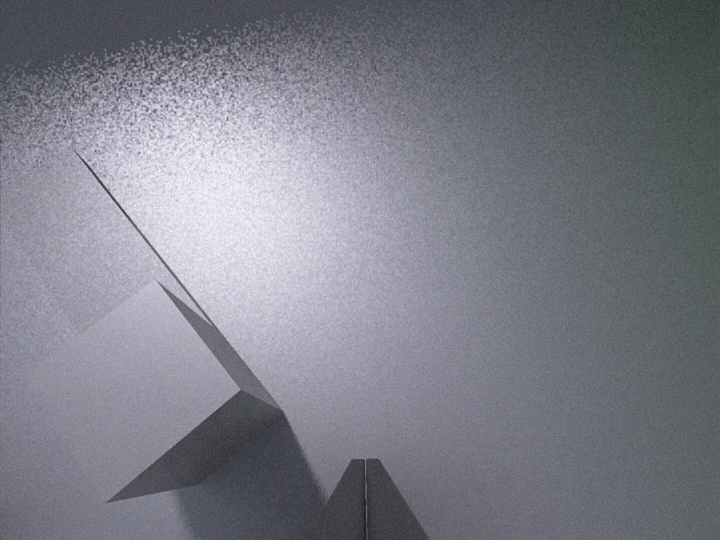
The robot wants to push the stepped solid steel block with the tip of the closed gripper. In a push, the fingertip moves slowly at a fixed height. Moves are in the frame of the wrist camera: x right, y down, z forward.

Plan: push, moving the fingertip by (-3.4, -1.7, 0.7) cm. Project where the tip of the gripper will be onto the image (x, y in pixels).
(232, 389)

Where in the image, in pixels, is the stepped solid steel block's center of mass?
(147, 340)

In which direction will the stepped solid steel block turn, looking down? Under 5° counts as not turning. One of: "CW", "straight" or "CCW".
straight
